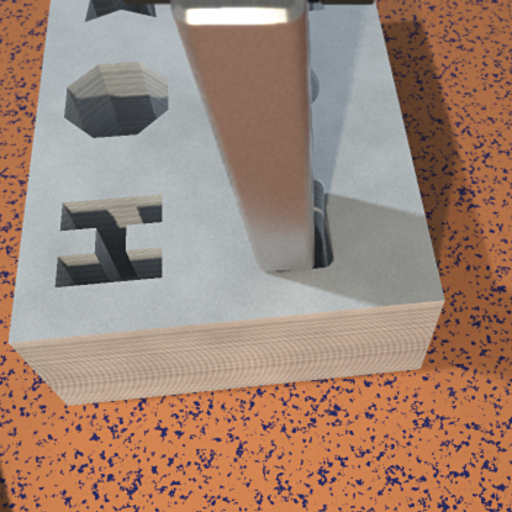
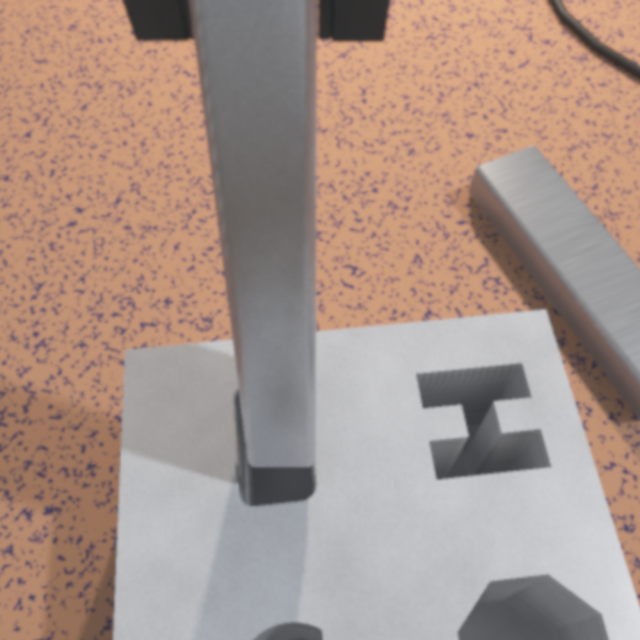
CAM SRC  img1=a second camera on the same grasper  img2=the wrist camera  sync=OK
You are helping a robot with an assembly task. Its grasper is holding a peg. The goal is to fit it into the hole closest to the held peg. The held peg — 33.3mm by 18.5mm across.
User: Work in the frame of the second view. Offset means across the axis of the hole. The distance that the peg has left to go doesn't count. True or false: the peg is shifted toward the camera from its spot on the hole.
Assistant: False
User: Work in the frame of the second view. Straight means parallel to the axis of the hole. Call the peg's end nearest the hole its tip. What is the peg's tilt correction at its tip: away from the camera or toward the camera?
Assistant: The tip needs 15.1° away from the camera.
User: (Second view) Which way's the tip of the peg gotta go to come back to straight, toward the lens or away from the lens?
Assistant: Away
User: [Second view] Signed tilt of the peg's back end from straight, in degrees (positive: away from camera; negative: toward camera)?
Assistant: +15.1°
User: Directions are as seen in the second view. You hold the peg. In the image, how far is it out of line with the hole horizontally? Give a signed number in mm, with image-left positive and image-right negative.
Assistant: -4.0 mm
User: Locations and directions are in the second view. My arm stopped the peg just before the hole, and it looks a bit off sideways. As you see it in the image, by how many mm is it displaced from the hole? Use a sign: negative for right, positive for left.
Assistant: -4.0 mm
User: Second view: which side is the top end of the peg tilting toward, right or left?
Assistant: right
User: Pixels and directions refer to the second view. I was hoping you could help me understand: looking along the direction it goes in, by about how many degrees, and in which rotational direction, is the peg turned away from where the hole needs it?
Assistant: 5.9° clockwise
